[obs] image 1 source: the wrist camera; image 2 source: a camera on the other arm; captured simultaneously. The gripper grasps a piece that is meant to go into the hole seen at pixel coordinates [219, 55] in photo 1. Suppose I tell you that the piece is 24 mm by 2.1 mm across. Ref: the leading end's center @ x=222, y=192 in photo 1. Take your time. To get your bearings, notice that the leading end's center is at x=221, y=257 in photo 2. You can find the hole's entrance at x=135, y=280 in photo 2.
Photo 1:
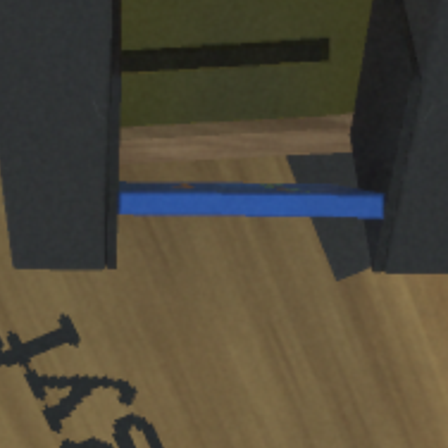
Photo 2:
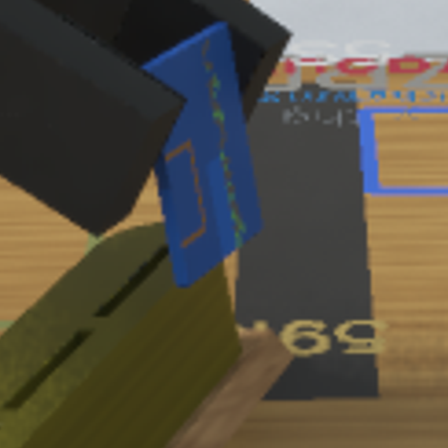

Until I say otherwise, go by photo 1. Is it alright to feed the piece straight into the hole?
Not yet. Swing the piece's back end 4 degrees left, pivoting on its leading end. Roll it 4 degrees counterclockwise, as seen from its back end. Shift the piece 0.5 mm left and 14.9 mm up in the image. Then guide it straight in.

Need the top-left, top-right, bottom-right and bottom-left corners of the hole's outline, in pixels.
x=110, y=51, x=329, y=38, x=330, y=60, x=111, y=73

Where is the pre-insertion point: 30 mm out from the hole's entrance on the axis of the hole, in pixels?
x=224, y=40

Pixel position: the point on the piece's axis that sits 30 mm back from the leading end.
x=248, y=203

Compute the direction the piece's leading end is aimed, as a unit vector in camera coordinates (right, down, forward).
[0.02, -0.21, 0.98]

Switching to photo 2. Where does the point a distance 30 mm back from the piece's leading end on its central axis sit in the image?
x=184, y=59

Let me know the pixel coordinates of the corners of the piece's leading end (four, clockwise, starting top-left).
x=176, y=287, x=251, y=229, x=263, y=229, x=189, y=287

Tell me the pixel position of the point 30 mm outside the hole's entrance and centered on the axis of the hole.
x=91, y=91

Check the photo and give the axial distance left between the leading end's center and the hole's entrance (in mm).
3.5 mm

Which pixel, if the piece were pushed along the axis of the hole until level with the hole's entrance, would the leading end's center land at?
x=225, y=279

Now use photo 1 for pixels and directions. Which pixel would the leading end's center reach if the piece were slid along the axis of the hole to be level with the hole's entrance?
x=221, y=190

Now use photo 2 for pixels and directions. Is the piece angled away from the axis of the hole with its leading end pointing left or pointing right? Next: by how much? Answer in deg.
Left, 2 degrees

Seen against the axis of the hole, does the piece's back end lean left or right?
Right
